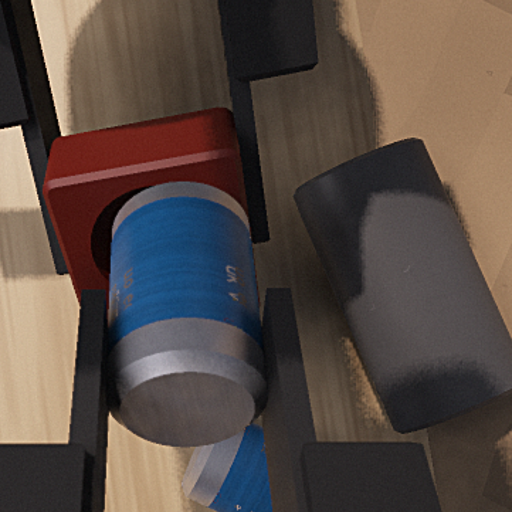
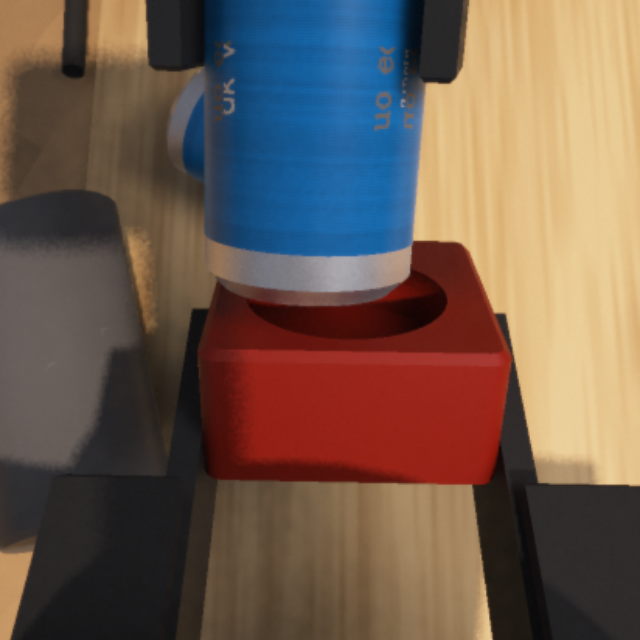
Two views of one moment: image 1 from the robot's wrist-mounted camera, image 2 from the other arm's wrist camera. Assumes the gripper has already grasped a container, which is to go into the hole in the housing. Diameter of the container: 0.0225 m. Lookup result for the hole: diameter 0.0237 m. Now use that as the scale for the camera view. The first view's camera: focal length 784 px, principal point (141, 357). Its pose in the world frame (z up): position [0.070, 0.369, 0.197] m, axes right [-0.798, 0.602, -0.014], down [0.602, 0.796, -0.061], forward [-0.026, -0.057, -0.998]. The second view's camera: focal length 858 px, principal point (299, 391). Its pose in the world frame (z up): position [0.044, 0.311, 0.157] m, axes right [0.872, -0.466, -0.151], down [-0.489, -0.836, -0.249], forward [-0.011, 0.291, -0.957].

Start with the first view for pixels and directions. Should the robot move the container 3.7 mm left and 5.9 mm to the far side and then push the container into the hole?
Not yet. Tilt the container's tail end 10 degrees to the near side, pivoting on its leading end. Then make that move, and guide it straight in.
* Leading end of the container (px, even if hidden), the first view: (180, 227)
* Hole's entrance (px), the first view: (158, 245)
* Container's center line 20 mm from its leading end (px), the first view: (183, 319)
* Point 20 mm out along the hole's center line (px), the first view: (159, 319)
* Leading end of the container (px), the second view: (306, 284)
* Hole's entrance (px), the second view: (346, 294)
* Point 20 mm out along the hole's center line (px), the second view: (352, 121)
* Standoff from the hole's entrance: 3.4 mm
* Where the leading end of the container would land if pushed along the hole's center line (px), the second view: (306, 312)
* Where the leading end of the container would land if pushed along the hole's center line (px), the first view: (179, 216)
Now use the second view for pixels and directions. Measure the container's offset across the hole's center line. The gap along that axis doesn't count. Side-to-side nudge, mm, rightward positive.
4.5 mm
